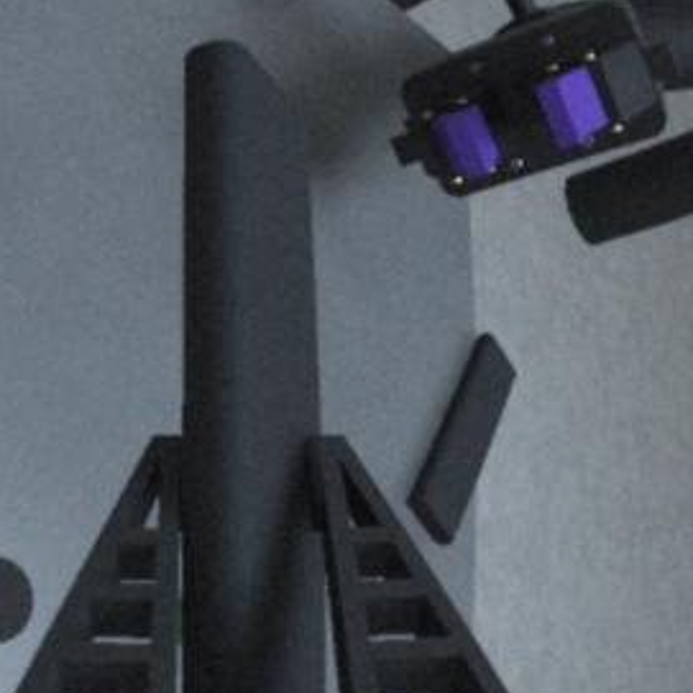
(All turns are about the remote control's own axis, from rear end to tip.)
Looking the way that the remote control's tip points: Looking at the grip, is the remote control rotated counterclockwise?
Yes
